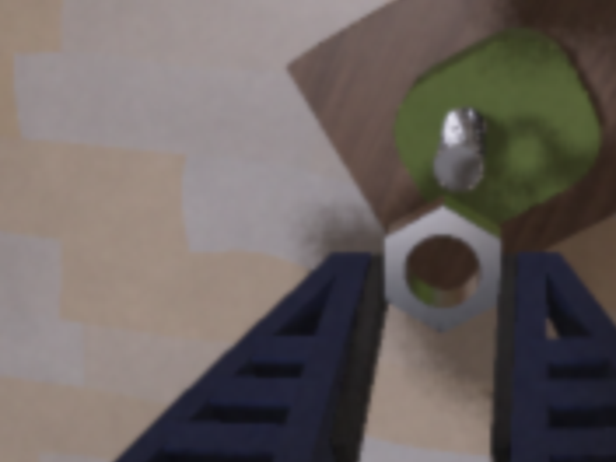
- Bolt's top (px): (458, 168)
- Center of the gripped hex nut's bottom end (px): (444, 255)
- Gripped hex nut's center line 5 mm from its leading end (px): (443, 267)
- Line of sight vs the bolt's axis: 15°
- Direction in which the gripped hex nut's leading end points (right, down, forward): [-0.06, -0.30, 0.95]
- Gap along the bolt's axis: 0.0396 m
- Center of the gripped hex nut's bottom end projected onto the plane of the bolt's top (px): (459, 168)
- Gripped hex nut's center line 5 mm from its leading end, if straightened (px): (442, 270)
